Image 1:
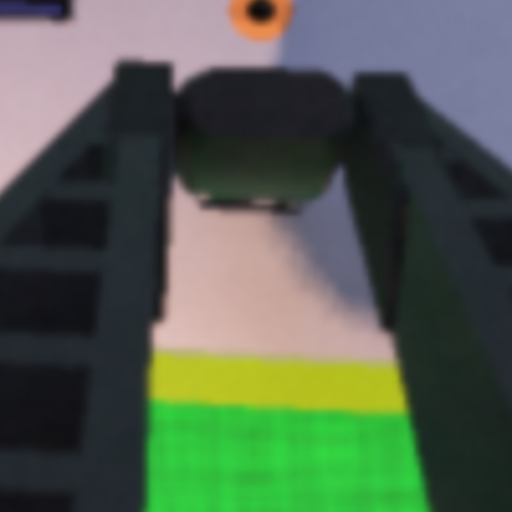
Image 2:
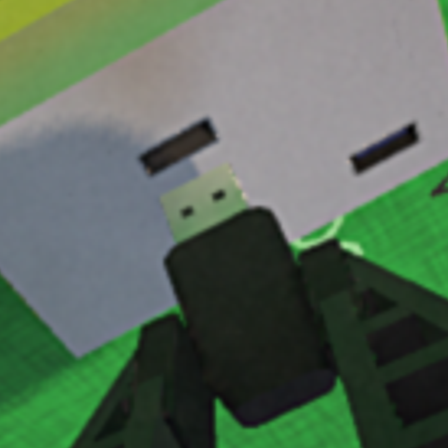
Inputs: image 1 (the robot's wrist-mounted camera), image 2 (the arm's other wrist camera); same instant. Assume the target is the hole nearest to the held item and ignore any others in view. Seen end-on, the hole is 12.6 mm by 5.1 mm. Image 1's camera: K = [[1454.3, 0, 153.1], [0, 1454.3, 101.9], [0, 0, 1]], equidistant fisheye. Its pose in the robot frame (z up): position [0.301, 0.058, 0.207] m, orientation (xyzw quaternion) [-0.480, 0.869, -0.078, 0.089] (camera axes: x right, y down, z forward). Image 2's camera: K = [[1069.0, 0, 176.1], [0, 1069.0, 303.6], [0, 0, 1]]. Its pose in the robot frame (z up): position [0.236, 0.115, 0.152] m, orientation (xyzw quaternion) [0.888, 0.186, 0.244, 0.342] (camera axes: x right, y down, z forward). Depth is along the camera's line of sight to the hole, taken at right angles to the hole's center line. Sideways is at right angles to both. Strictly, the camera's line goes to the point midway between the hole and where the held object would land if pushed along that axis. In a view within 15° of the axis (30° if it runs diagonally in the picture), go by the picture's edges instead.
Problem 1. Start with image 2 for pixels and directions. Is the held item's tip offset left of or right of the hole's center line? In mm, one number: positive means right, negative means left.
0.0
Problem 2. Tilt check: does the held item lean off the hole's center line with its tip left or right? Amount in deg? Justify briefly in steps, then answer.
Tip at (198, 187)
30 mm back along its center line: (258, 334)
If it were straight, that would be at (268, 327)
The difference has a component of 12.2 px left
At about 7.41 px/mm, that's 12.2 / 7.41 = 1.6 mm
Its tail end leans asin(1.6 / 30) = 3° that way, so its tip points right
=> right, 3 degrees
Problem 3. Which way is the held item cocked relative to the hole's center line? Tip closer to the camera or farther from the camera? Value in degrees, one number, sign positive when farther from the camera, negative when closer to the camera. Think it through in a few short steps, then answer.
If it were straight, the held item would be seen about 45° from end-on
It's seen about 46° from end-on
Its tail end leans 46 - 45 = 1° farther from the camera, so its tip points closer to the camera
=> -1
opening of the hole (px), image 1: (251, 188)
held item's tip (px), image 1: (249, 182)
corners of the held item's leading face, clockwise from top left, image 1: (200, 162), (300, 166), (299, 202), (199, 199)
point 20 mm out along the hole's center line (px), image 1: (249, 159)
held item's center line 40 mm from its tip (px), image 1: (267, 105)
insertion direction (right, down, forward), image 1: [0.08, 0.22, 0.97]
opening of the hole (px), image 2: (178, 147)
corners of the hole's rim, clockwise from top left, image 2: (137, 156), (207, 118), (218, 139), (150, 176)
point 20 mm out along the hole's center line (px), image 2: (219, 229)
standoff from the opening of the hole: 11.3 mm
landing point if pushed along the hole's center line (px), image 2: (175, 143)
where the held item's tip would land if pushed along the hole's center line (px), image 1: (251, 197)
